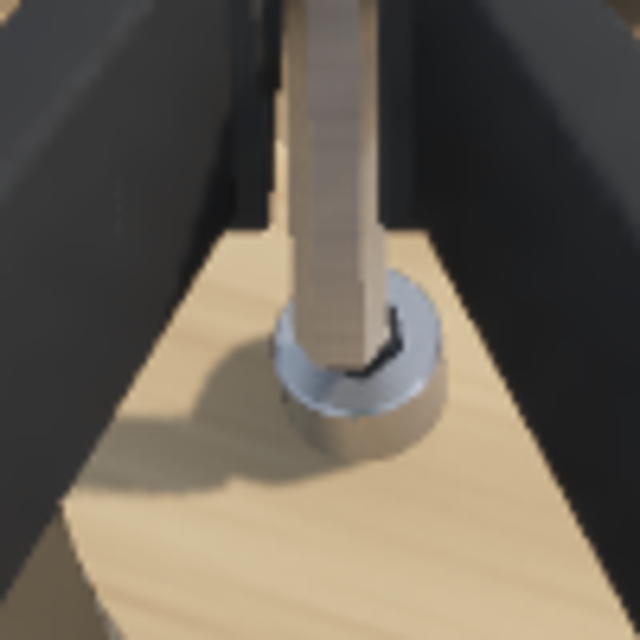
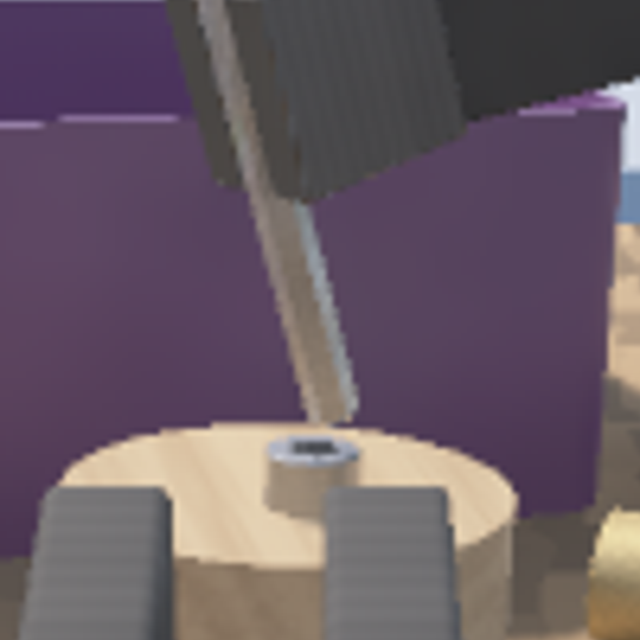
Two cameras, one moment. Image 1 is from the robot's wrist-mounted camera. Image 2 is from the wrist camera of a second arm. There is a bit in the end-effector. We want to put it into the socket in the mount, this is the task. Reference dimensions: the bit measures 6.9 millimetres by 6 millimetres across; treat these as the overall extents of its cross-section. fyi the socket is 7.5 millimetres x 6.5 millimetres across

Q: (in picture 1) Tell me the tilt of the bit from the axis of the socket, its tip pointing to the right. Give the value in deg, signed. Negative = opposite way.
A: -7
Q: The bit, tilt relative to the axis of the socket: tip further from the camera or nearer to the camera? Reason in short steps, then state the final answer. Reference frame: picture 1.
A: If it were straight, the bit would be seen about 29° from end-on
It's seen about 44° from end-on
Its rear end leans 44 - 29 = 15° further from the camera, so its tip points nearer to the camera
=> nearer
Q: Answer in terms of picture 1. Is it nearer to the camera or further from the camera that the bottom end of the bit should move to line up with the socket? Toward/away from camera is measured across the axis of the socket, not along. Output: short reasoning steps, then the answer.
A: Picture 1: tip at [341, 341], socket at [356, 336]
Picture 2: tip at [334, 416], socket at [313, 448]
Let g be the gap along the axis, d the offset away from picture 1's camera, and s the offset to the right in picture 1
s ≈ -1.2 mm
In picture 1 it looks -0.2 mm out along the axis: 0.48 g + 0.88 d + 0.01 s = -0.2
In picture 2 it looks 4.2 mm out along the axis: 0.96 g - 0.2 d + 0.21 s = 4.2
Solving: g = 4.1 mm, d = -2.5 mm
=> further
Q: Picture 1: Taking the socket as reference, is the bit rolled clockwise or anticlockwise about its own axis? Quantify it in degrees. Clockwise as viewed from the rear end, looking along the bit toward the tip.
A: 21° anticlockwise
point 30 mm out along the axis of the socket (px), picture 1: [317, 116]
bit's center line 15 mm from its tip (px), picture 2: [307, 310]
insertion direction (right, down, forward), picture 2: [-0.03, 0.93, 0.37]
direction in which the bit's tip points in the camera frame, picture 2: [0.24, 0.87, 0.44]
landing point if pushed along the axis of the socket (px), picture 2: [333, 447]
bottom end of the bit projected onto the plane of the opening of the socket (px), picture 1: [346, 368]
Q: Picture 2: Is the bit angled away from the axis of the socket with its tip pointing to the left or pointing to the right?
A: right
